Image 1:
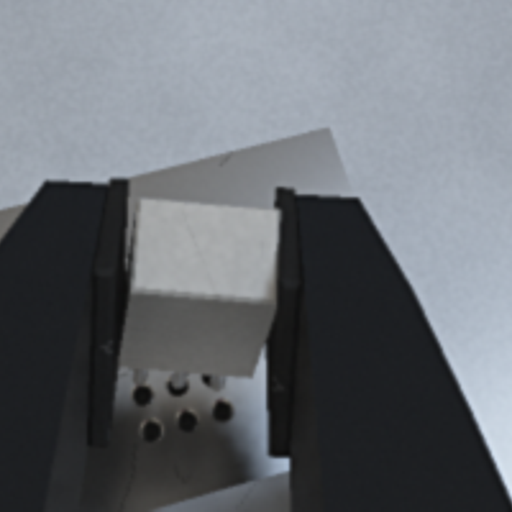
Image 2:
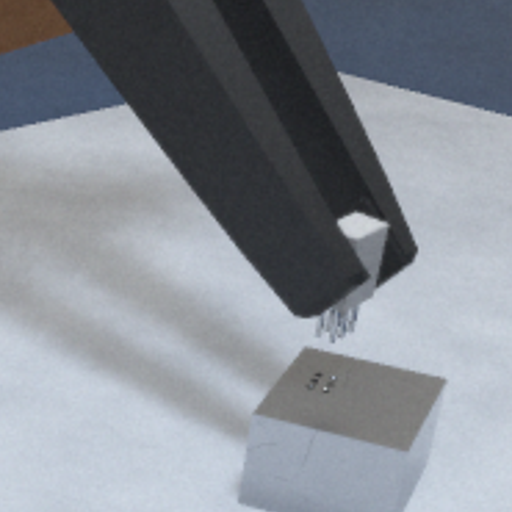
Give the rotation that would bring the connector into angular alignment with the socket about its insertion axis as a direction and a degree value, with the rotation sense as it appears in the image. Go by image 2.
anticlockwise 19 deg
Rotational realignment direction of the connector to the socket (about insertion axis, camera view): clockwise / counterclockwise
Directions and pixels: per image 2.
counterclockwise
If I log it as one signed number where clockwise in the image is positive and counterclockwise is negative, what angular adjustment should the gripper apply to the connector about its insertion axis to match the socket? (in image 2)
-19°
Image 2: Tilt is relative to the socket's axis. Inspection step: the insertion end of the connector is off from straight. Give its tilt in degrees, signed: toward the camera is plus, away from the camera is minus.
-5°
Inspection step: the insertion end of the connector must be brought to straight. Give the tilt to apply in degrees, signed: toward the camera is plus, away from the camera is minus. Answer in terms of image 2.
5°
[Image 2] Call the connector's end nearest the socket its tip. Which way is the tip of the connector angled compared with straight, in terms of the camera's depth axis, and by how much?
Away from the camera, 5°
